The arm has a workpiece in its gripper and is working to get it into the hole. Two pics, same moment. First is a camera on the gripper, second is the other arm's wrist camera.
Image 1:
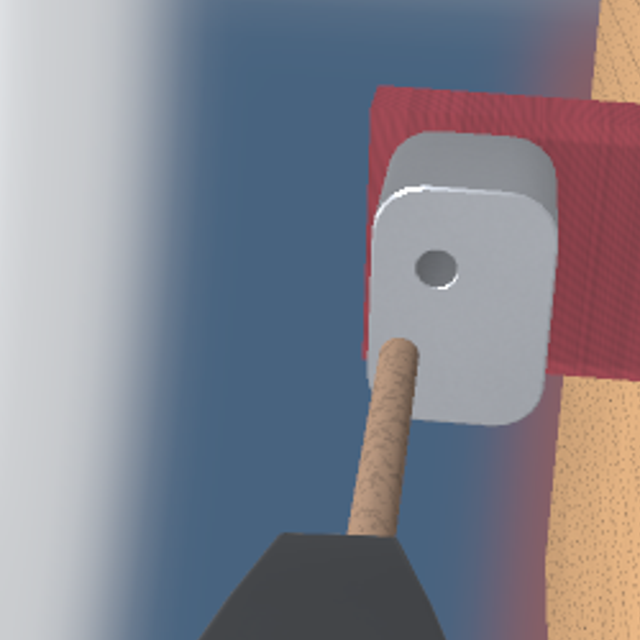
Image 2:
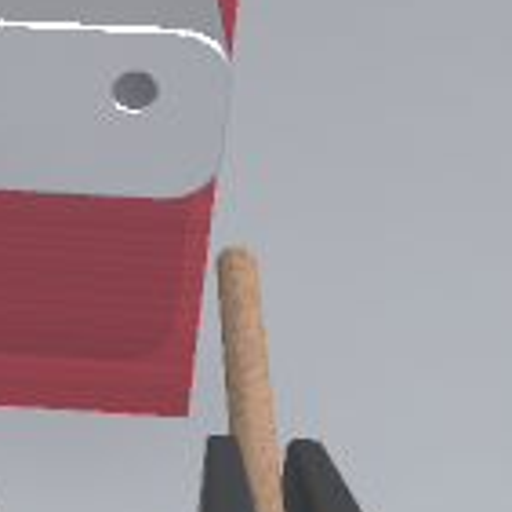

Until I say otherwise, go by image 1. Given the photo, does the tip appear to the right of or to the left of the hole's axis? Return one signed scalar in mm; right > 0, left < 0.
-2.6
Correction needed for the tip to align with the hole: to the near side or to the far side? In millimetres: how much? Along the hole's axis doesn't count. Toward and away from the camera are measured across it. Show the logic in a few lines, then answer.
Image 1: tip at (399, 354), hole at (436, 269)
Image 2: tip at (236, 262), hole at (135, 91)
Let g be the gap along the axis, d the offset away from image 1's camera, and s the offset to the right in image 1
s ≈ -2.6 mm
In image 1 it looks 9.5 mm out along the axis: 0.44 g + 0.9 d + 0.01 s = 9.5
In image 2 it looks 19.2 mm out along the axis: 0.5 g - 0.24 d + 0.83 s = 19.2
Solving: g = 38.7 mm, d = -8.3 mm
So: 8.3 mm to the far side
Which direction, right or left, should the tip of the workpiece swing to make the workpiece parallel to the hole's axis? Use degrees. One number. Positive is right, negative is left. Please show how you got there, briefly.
Tip at (399, 354)
20 mm back along its center line: (381, 468)
If it were straight, that would be at (379, 459)
The difference has a component of 3.5 px right
At about 10.74 px/mm, that's 3.5 / 10.74 = 0.3 mm
Its tail end leans asin(0.3 / 20) = 1° that way, so its tip points left
So: +1
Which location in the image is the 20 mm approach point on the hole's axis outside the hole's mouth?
(425, 341)
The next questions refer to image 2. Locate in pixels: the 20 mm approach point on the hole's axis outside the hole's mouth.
(145, 178)
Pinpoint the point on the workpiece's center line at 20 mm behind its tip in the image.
(247, 383)
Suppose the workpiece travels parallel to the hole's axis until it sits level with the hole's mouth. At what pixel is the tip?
(203, 82)
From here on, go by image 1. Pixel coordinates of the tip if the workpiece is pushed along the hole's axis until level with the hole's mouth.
(426, 211)
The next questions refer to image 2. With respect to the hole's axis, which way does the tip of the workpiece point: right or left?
Right
